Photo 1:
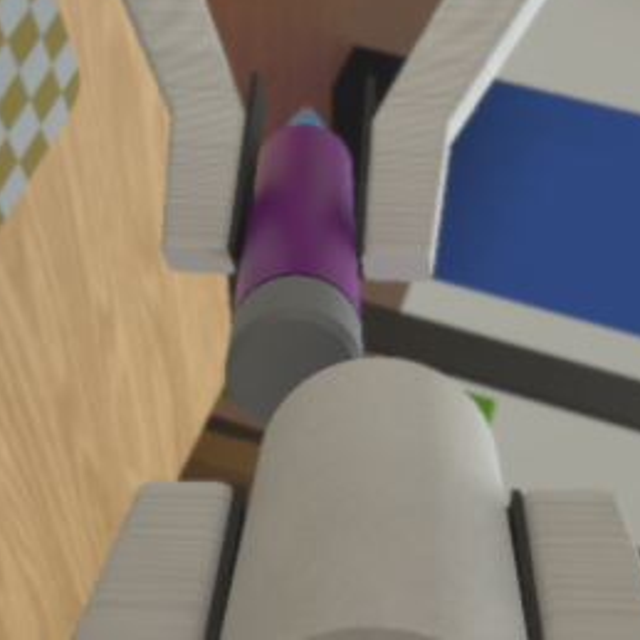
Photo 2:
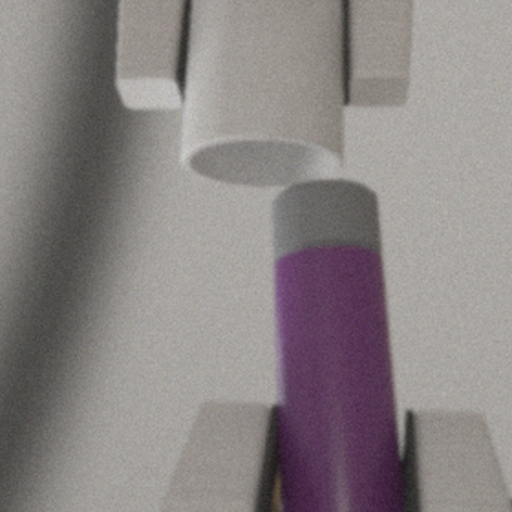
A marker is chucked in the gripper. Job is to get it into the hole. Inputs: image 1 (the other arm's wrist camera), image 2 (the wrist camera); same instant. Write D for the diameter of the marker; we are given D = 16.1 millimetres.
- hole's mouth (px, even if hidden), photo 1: (378, 466)
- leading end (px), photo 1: (293, 374)
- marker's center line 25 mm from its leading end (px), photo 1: (298, 280)
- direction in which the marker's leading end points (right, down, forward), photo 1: [0.06, 0.25, -0.97]
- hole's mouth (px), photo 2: (263, 165)
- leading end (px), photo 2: (324, 196)
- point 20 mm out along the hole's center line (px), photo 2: (259, 289)
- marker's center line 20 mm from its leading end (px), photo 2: (332, 330)
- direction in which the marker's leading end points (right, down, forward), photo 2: [-0.08, -0.87, 0.48]
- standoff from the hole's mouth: 7.5 mm
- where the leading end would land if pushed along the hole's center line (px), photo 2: (324, 149)
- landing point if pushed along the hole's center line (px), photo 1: (288, 405)

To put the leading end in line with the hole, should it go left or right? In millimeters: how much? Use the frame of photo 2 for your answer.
9.6 mm left

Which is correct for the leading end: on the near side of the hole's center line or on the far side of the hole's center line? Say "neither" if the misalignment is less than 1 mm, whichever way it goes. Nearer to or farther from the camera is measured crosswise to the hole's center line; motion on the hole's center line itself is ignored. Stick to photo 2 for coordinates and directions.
near side

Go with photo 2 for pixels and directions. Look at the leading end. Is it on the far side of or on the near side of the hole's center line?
near side

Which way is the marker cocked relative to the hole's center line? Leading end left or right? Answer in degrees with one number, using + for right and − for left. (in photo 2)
-3.1

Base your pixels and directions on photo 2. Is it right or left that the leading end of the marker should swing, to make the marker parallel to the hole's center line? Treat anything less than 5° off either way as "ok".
ok

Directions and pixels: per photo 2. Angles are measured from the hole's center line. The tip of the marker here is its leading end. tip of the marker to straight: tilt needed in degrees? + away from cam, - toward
-4.2°

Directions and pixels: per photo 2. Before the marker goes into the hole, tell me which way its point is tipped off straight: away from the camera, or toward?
Away
